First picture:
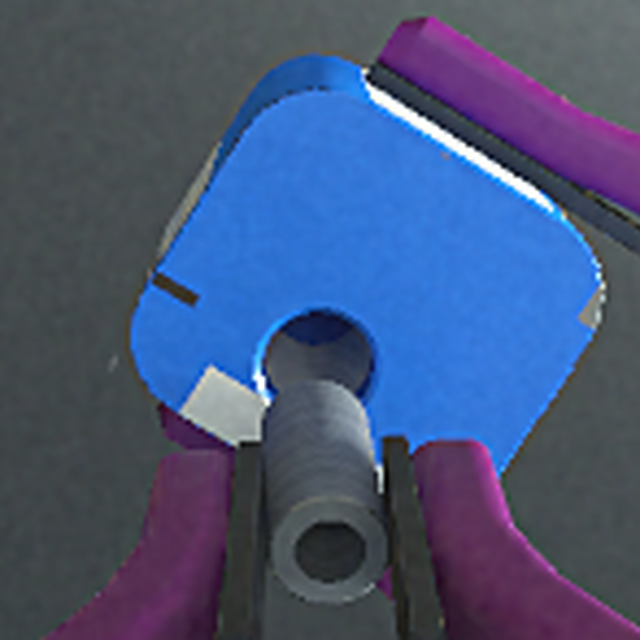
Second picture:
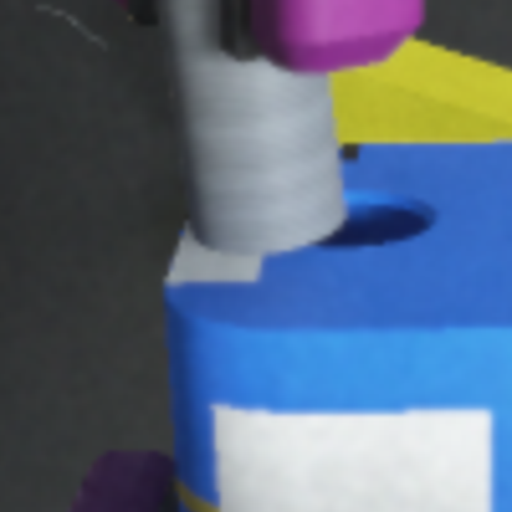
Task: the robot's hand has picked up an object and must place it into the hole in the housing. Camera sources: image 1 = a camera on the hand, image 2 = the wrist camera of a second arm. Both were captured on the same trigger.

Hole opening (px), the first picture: (317, 368)
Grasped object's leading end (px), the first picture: (314, 429)
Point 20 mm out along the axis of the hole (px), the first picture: (320, 444)
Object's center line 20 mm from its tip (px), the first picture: (329, 546)
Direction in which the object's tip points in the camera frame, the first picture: [-0.02, -0.29, 0.96]
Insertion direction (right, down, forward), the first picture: [0.03, -0.18, 0.98]
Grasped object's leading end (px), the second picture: (268, 221)
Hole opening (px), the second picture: (348, 218)
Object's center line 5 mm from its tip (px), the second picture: (256, 136)
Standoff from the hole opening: 0.7 mm
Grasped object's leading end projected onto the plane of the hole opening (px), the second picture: (268, 233)
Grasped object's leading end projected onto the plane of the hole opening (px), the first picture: (314, 426)

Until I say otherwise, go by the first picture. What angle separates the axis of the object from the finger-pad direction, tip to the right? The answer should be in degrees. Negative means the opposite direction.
-2.2

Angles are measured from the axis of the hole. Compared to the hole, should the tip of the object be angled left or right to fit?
Right.

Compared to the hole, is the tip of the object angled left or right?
Left.

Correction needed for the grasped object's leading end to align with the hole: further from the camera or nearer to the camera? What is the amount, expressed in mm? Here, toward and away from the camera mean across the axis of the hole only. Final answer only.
Nearer, 4.9 mm

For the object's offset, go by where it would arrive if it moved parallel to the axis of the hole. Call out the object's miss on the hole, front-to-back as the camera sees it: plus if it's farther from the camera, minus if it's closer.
+4.9 mm

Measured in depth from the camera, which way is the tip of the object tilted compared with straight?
Toward the camera

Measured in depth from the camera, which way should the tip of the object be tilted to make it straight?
Away from the camera

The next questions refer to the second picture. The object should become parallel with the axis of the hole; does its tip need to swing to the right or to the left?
Left

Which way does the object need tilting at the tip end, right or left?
Left
